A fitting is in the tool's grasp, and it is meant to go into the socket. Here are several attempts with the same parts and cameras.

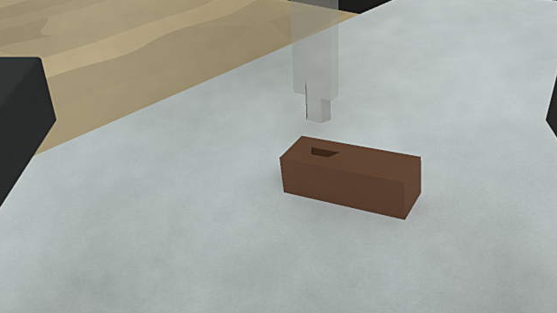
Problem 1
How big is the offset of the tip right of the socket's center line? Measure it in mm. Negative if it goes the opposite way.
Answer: -1.1

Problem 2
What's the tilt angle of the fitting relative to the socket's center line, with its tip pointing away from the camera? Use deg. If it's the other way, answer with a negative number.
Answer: 0

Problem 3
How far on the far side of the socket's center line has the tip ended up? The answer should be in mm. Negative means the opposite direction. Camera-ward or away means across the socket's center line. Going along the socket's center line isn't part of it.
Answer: 3.6
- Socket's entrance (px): (322, 152)
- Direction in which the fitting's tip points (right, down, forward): [0.03, 0.90, 0.44]

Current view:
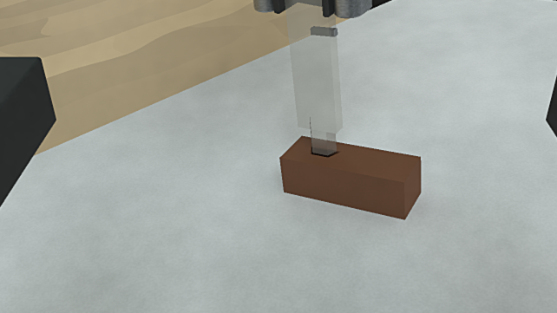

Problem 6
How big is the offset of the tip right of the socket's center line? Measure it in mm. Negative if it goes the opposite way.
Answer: 0.0

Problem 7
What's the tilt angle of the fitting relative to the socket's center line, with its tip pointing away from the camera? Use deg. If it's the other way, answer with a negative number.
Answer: 0

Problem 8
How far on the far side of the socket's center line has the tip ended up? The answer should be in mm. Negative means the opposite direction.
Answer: 0.0
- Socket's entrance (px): (322, 152)
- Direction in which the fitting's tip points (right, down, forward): [0.09, 0.89, 0.44]

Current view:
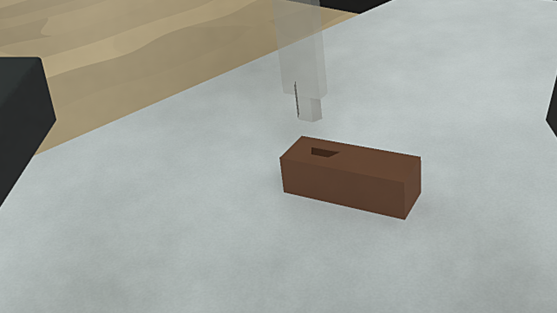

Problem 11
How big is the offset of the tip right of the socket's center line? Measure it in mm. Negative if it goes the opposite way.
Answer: -3.8

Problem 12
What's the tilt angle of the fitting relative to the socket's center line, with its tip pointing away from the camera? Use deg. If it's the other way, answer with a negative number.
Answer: 0

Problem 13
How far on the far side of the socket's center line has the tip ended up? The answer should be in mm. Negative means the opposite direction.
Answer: 3.4
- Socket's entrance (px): (322, 152)
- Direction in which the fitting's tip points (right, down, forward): [0.10, 0.89, 0.44]

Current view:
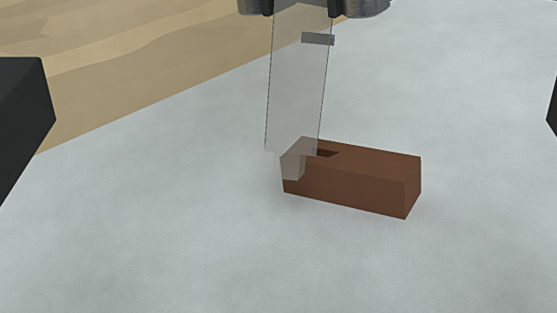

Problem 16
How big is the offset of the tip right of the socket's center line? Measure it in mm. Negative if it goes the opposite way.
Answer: -11.2

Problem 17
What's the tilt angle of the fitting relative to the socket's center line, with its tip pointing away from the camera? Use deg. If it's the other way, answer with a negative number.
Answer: 5

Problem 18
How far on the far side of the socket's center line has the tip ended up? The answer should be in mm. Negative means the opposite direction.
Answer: -30.6
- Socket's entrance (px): (322, 152)
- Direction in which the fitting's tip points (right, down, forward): [-0.09, 0.85, 0.51]

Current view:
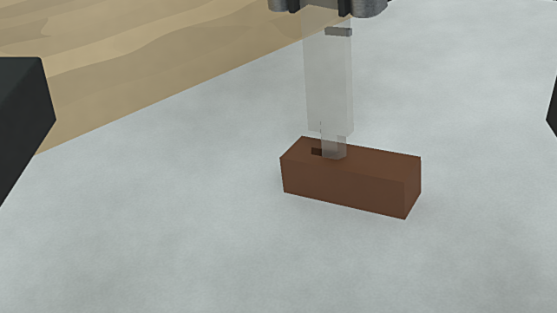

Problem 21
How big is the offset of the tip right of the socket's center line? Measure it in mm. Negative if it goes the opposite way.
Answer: 3.1

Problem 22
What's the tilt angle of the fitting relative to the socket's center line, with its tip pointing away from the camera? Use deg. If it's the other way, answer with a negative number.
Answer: -3

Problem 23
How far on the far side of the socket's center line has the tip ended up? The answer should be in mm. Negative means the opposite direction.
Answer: -3.6
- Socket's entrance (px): (322, 152)
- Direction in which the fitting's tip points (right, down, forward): [0.06, 0.92, 0.39]
